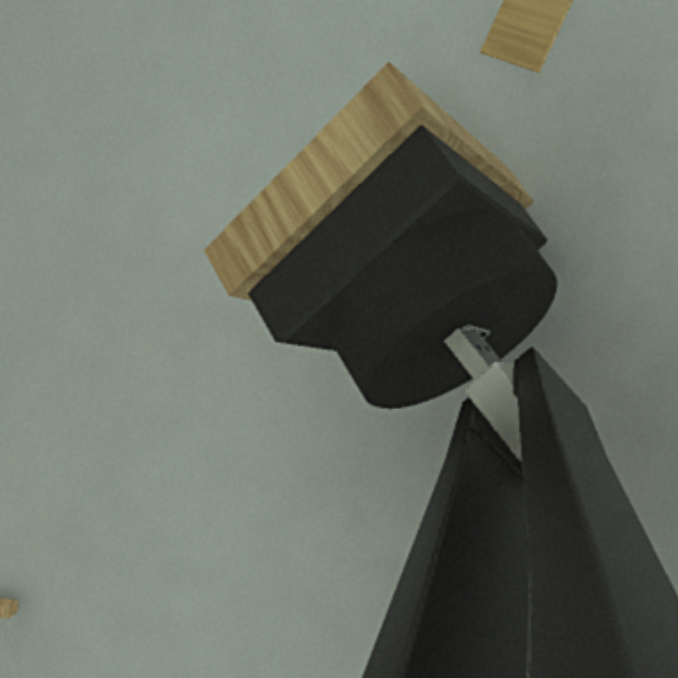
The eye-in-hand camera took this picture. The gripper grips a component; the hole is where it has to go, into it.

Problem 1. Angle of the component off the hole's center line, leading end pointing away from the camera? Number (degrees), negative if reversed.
-4
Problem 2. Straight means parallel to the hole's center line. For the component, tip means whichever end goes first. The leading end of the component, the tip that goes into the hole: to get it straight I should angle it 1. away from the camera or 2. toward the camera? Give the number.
1
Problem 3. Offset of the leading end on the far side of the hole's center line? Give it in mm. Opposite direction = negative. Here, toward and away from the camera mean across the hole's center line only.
-8.3
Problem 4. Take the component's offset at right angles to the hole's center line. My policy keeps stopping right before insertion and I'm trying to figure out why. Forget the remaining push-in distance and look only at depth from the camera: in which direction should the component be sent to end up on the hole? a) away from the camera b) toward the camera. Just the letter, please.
a
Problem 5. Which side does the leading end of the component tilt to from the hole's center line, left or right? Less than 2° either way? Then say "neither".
left
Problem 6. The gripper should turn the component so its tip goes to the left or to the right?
So the tip goes to the right.
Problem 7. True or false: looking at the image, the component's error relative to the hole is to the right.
False
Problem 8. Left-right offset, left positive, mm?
1.5 mm
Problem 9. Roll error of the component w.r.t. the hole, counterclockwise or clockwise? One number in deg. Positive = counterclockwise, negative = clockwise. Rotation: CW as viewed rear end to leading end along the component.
-1
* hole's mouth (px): [469, 336]
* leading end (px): [461, 335]
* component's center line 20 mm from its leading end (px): [514, 403]
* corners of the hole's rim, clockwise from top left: [449, 340], [465, 326], [488, 332], [472, 345]
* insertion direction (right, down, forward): [-0.55, -0.79, 0.29]
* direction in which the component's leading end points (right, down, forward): [-0.61, -0.76, 0.22]
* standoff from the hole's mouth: 1.8 mm
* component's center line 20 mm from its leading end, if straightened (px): [508, 406]
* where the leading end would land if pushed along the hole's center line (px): [456, 329]
